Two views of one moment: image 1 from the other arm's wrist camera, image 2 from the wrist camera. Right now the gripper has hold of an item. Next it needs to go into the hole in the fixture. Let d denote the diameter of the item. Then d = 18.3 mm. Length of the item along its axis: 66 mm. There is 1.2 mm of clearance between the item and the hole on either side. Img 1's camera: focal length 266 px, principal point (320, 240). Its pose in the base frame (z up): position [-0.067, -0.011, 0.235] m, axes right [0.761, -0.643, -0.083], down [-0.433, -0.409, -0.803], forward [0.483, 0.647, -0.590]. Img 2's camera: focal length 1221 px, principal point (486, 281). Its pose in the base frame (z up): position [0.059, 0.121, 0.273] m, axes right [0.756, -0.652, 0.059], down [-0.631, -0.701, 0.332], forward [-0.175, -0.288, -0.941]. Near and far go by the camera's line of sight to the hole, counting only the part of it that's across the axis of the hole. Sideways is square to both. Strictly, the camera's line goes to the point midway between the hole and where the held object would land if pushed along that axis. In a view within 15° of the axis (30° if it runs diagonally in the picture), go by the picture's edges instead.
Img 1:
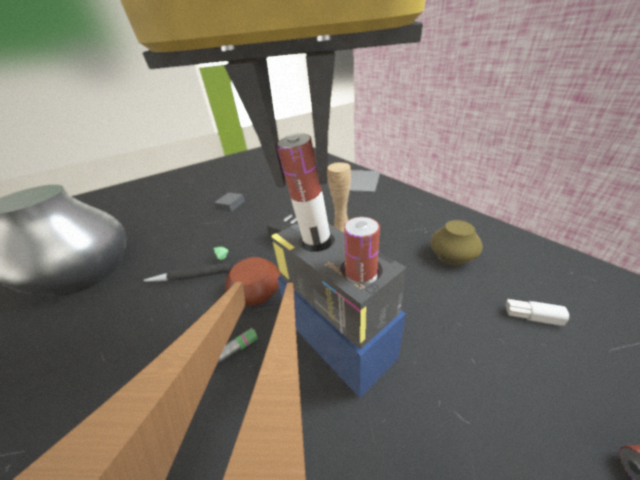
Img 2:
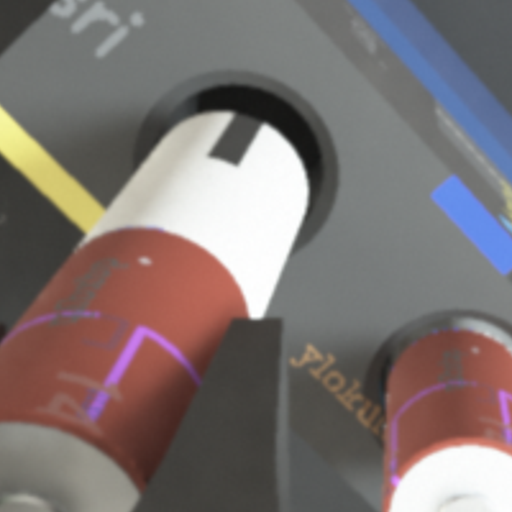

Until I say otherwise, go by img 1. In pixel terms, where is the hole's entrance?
(316, 240)
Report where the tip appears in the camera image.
(315, 235)
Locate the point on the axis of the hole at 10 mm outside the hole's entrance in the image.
(315, 228)
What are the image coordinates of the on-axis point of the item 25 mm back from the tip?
(308, 204)
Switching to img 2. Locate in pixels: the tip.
(229, 186)
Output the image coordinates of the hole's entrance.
(236, 171)
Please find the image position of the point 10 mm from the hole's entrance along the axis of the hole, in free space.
(224, 193)
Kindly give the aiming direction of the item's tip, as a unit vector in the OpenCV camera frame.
[0.02, -0.43, 0.90]
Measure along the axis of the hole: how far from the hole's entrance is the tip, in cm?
0.5 cm
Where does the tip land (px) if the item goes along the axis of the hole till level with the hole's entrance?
(234, 176)
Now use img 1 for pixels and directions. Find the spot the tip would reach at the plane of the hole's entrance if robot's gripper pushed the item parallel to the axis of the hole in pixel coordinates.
(316, 241)
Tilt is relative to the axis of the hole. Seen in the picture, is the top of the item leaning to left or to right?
left
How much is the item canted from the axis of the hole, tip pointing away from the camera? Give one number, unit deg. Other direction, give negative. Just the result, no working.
6
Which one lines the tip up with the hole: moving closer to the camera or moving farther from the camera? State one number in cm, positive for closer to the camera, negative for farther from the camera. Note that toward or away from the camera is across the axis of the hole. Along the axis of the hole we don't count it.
-0.1
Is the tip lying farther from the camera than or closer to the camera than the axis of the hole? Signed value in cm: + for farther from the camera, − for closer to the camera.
-0.1
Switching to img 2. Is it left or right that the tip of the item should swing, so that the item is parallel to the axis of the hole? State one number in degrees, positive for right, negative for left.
-1
